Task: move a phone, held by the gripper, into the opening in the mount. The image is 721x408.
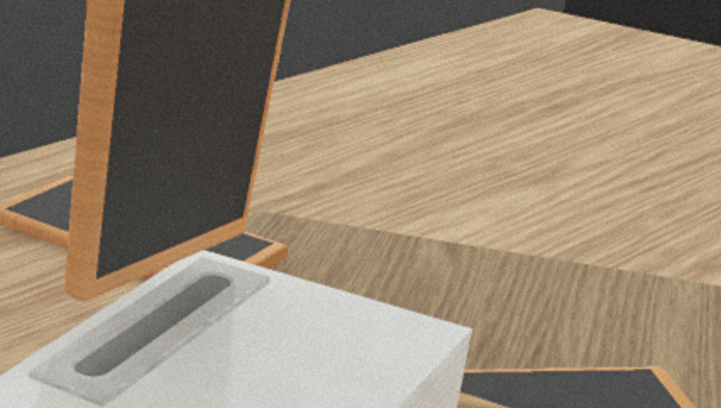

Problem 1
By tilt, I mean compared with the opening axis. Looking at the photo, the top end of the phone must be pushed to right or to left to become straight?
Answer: left

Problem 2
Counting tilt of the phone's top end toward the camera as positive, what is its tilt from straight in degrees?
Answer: 4°

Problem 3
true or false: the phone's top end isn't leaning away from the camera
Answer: true

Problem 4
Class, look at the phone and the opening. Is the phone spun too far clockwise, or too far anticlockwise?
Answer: clockwise

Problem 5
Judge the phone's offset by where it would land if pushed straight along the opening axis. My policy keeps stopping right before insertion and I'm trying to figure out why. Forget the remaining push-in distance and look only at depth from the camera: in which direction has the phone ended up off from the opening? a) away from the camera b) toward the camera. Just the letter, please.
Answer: a

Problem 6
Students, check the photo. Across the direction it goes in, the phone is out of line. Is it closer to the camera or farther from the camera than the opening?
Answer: Farther

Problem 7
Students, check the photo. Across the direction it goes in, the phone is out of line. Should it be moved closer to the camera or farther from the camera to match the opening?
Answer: Closer
